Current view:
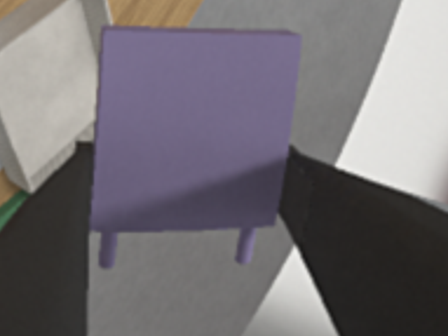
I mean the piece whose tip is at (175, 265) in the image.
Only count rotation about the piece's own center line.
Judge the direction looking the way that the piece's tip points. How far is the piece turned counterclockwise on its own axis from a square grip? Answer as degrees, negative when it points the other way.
+4
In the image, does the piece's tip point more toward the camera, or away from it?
away
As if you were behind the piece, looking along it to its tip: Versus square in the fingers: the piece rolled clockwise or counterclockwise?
counterclockwise
